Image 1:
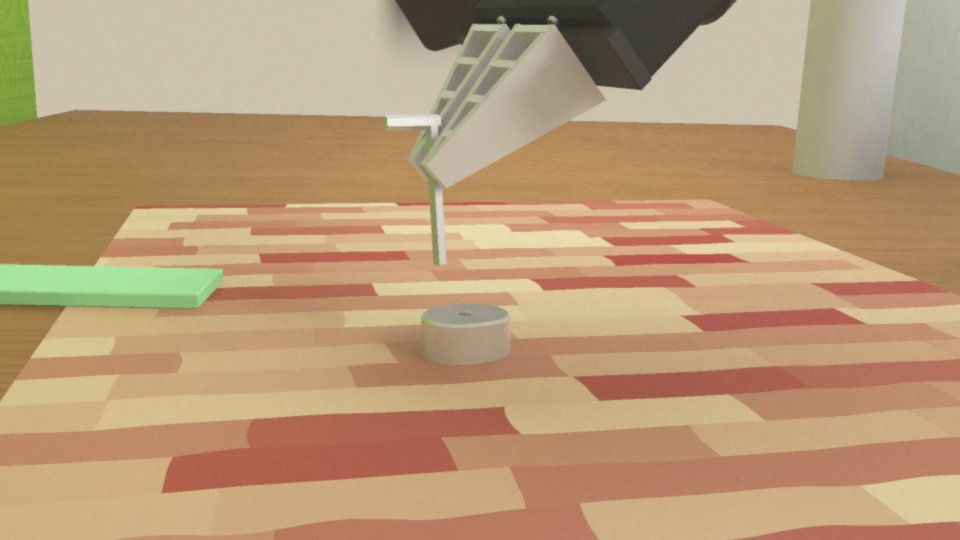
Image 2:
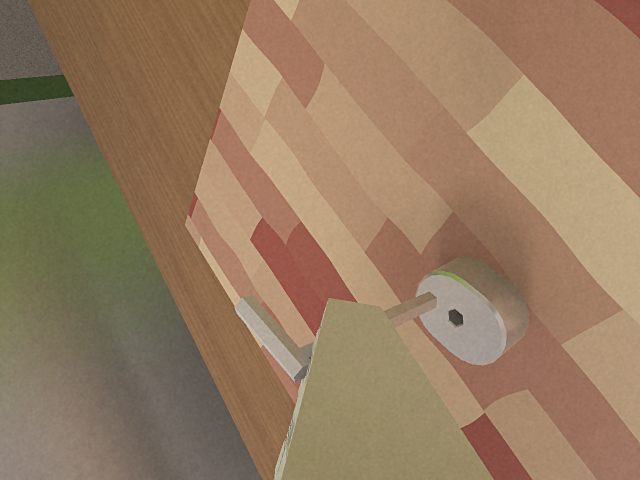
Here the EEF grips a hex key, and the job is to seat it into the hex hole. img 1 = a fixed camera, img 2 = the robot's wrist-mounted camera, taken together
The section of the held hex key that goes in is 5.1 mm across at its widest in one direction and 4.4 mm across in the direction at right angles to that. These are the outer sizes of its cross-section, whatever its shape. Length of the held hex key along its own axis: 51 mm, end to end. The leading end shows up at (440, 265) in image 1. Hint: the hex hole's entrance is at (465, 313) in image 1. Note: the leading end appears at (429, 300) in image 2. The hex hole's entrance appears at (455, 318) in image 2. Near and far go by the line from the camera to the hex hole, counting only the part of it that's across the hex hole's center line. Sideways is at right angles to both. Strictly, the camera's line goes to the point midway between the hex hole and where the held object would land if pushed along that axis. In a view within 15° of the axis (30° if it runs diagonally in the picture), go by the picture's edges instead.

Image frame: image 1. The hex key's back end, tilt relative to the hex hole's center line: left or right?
Left
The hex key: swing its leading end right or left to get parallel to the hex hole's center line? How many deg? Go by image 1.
Left, 5°
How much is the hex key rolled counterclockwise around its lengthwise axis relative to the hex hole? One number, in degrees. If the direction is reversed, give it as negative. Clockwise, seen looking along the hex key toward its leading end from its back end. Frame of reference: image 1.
-1
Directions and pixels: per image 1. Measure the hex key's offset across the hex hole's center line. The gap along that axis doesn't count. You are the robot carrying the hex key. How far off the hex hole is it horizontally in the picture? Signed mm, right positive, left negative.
-9 mm
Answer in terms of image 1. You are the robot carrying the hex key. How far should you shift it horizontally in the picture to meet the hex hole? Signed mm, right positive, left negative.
+9 mm
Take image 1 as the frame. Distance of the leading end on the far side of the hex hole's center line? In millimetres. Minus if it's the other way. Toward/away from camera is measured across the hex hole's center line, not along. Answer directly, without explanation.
9
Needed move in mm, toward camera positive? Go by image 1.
9 mm
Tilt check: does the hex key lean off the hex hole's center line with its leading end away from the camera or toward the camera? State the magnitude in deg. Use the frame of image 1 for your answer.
Toward, 10°
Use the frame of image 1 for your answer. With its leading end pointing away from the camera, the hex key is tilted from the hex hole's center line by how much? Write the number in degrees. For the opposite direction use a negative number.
-10
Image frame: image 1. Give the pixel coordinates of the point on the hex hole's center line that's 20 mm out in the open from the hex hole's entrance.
(466, 255)
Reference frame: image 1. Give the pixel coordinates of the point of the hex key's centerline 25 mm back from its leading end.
(435, 191)
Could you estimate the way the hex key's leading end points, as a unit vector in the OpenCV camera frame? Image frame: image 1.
[0.06, 1.00, 0.06]
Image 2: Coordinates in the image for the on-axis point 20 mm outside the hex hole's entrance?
(411, 347)
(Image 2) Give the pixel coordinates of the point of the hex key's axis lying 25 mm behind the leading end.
(371, 327)
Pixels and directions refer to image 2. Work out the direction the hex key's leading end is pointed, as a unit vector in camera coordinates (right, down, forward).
[0.68, -0.15, 0.71]
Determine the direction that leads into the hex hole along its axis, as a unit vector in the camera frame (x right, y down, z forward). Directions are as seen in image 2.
[0.74, -0.30, 0.60]
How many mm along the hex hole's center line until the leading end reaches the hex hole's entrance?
14 mm
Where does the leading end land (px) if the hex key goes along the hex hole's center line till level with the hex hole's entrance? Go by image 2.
(461, 281)
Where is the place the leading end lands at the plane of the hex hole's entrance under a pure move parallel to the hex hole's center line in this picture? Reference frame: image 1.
(439, 305)
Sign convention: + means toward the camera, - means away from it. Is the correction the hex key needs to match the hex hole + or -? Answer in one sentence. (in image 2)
The correction is -.
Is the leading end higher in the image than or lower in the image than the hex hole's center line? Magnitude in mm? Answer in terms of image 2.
Higher, 8 mm
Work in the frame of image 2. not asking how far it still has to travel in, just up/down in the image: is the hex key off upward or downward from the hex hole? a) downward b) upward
b
